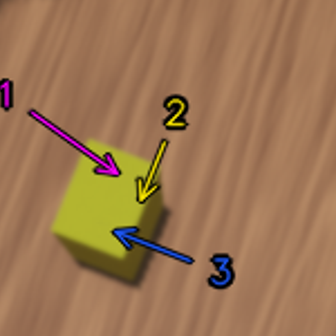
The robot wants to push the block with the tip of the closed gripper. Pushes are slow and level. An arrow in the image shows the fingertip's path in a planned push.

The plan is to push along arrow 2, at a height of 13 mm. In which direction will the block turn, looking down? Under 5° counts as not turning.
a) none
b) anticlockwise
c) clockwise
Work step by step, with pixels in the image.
The push goes from (164, 141) to (141, 199).
In the image, it goes mostly down.
The center of mass is at (112, 216). Projected to the push's height, it's at (114, 220).
The push's line passes right of the center of mass.
Pushing down, right of the center of mass, turns it clockwise.
Answer: c
